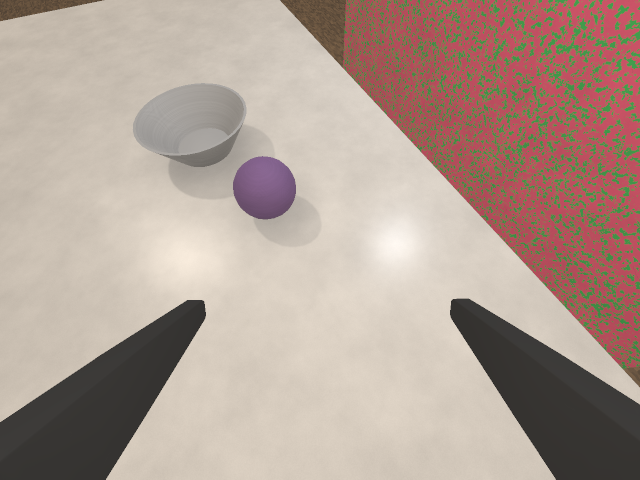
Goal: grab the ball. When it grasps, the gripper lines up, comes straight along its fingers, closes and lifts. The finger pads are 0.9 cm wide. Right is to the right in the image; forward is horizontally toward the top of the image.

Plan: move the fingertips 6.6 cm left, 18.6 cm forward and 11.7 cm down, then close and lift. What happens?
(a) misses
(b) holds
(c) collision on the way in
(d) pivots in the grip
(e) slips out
b

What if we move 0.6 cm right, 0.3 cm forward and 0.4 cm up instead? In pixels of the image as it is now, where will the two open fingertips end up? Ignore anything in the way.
(217, 299) and (466, 298)

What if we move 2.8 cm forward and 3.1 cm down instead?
(234, 278) and (419, 276)

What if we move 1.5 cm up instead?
(191, 296) and (464, 295)

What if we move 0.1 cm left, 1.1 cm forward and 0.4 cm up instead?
(203, 281) and (445, 280)

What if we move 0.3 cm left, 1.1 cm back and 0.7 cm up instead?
(186, 330) and (456, 329)

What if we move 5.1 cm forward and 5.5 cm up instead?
(178, 127) and (473, 122)

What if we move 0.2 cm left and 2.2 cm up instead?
(177, 290) and (466, 288)
